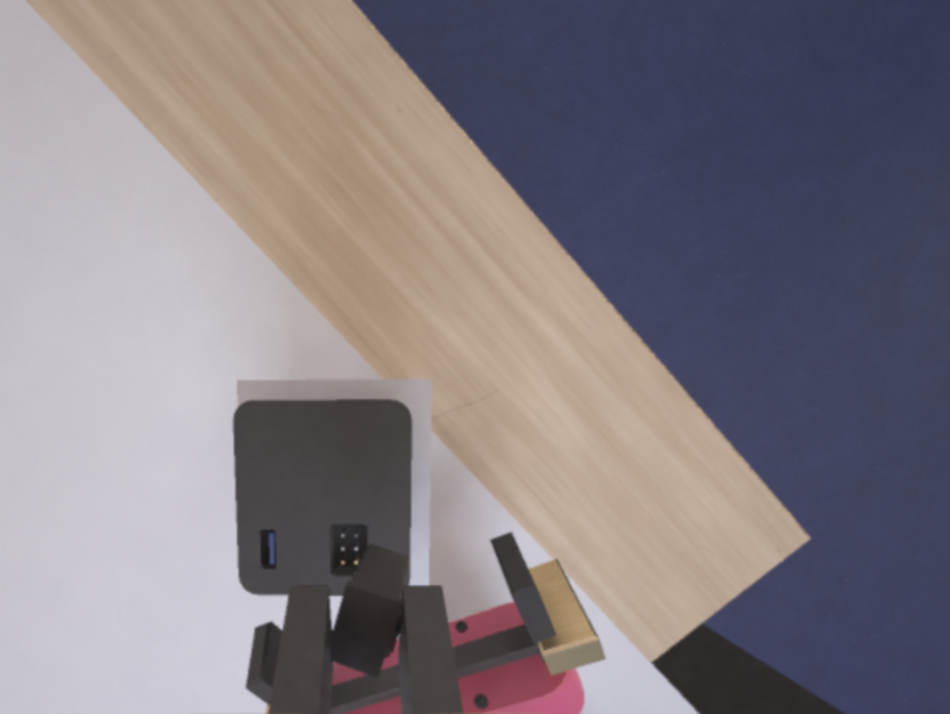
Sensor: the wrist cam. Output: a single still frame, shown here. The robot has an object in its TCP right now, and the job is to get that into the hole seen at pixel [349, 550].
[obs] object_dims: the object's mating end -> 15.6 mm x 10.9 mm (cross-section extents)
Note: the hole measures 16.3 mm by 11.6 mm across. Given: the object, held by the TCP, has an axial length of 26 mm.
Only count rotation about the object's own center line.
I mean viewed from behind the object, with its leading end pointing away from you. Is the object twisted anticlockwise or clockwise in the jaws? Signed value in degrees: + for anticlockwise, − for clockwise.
-16

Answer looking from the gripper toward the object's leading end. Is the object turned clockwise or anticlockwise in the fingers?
clockwise

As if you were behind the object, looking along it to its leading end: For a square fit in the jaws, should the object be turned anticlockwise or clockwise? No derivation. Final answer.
anticlockwise

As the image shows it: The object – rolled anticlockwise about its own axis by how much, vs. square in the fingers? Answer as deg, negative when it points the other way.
-16
